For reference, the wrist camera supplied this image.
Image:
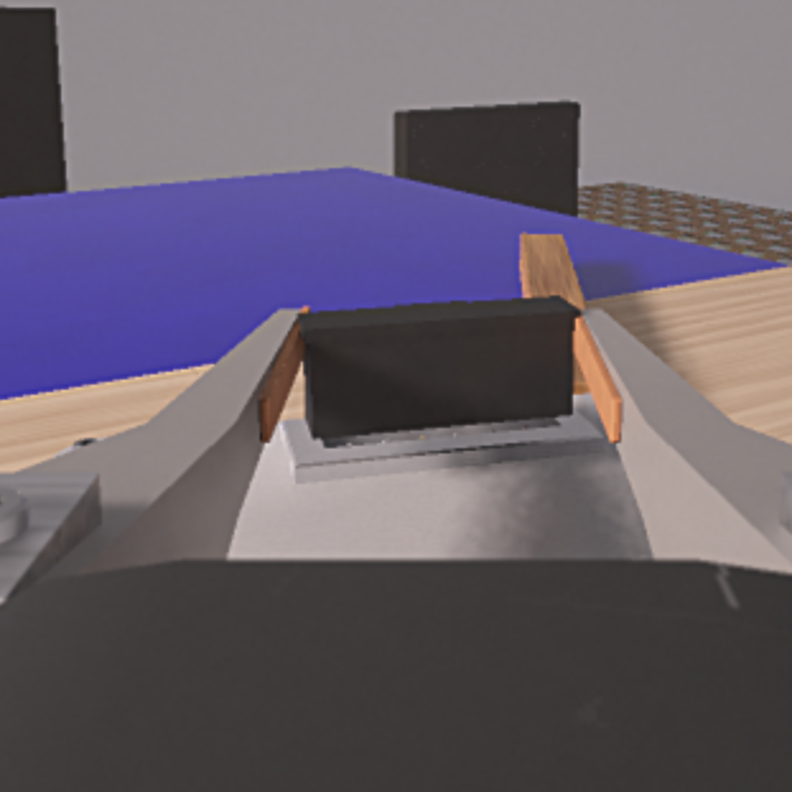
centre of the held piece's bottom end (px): [439, 418]
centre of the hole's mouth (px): [439, 426]
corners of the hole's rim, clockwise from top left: [316, 428], [543, 407], [562, 425], [324, 448]
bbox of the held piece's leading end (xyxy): [304, 397, 573, 441]
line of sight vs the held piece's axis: 69°
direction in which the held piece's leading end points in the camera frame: [0.00, 0.98, 0.19]
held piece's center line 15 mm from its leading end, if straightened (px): [439, 320]
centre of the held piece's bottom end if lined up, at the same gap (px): [439, 382]

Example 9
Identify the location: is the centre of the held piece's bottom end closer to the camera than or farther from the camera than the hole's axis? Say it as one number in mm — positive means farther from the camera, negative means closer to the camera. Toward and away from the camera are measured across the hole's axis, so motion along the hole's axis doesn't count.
-16.0

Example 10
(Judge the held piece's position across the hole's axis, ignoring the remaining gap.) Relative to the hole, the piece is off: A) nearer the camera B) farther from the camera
A

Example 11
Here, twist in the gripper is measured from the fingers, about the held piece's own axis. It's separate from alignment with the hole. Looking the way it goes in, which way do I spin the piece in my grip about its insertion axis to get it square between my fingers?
Clockwise
